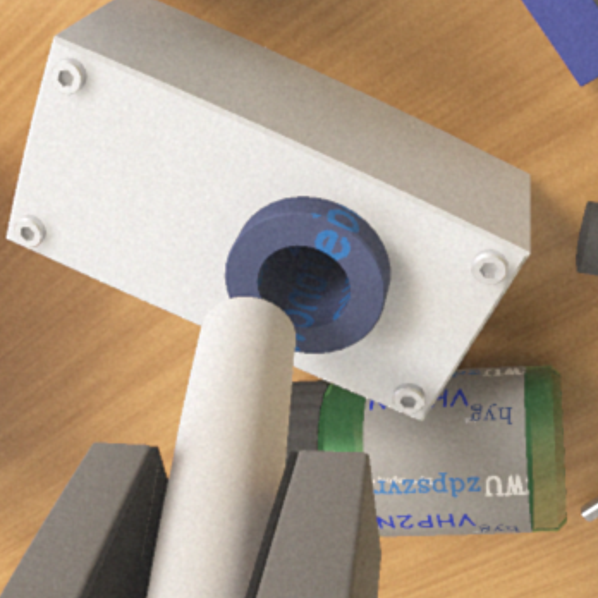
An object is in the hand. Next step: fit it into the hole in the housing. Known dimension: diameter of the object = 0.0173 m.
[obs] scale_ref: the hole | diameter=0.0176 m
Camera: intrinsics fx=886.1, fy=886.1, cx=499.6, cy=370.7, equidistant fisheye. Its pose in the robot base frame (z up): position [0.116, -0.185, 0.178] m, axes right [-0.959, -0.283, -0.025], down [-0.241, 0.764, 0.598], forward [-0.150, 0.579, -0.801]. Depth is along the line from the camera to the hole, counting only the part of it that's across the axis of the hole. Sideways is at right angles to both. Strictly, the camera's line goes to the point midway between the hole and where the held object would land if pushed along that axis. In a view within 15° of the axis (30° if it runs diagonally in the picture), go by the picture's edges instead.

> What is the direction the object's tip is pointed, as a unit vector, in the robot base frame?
[0.15, 0.00, -0.99]
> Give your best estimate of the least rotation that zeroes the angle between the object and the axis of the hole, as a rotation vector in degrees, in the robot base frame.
[0, 9, 0]
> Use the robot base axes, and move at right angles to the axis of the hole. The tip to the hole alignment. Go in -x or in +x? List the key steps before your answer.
Move right ≈ 5.9 mm, along [-0.98, 0.19, 0.00]
Move away from the camera ≈ -8.7 mm, along [0.19, 0.98, 0.00]
x: 5.9 × -0.98 + -8.7 × 0.19 = -7.4 mm
=> -x
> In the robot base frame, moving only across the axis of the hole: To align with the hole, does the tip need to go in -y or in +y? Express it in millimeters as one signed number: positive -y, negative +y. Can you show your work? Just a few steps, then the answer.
Move right ≈ 5.9 mm, along [-0.98, 0.19, 0.00]
Move away from the camera ≈ -8.7 mm, along [0.19, 0.98, 0.00]
y: 5.9 × 0.19 + -8.7 × 0.98 = -7.4 mm
=> +7.4
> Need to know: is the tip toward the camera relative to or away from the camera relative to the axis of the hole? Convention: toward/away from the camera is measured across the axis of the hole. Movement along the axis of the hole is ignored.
Away
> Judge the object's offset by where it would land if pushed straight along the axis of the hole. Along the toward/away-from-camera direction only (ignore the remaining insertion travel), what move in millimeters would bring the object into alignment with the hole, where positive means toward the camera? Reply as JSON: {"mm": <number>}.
{"mm": 8.7}
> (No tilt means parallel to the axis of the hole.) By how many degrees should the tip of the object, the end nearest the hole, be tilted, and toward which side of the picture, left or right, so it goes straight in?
9° to the right
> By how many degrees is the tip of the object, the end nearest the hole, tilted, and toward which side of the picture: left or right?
9° to the left
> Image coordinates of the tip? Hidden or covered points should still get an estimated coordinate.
[248, 333]
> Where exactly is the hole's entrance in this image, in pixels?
[303, 287]
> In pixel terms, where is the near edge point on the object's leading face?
[261, 301]
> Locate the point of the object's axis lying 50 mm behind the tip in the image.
[217, 550]
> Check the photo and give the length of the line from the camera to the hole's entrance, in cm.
16.3 cm
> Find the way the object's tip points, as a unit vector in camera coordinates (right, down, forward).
[-0.12, -0.63, 0.77]
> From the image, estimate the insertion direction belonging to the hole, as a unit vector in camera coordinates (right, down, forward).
[0.02, -0.60, 0.80]
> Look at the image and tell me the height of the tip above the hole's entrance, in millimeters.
7.7 mm
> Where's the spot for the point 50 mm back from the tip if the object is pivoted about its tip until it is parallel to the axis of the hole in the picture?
[163, 538]
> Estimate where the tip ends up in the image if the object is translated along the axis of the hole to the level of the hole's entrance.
[259, 310]
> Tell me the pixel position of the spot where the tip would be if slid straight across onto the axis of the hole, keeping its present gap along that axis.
[294, 310]
